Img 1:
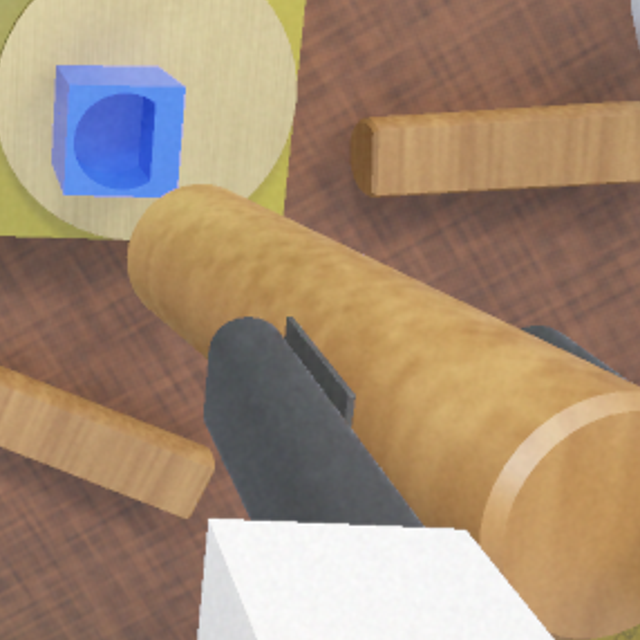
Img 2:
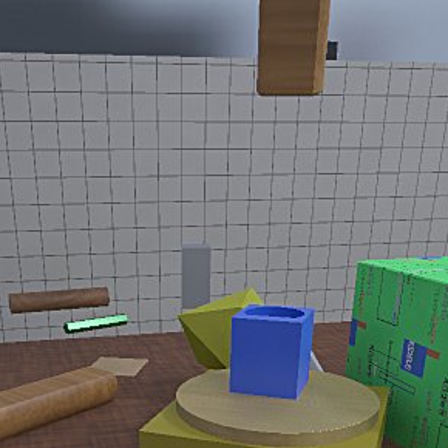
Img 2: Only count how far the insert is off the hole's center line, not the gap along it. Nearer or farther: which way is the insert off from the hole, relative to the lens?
Farther

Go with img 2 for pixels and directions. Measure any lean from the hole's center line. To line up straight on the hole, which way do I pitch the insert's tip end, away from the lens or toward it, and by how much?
Toward the lens, 13°

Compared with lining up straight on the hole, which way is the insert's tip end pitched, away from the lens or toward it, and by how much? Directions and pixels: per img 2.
Away from the lens, 13°

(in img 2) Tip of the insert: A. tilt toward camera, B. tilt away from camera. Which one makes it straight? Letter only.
A
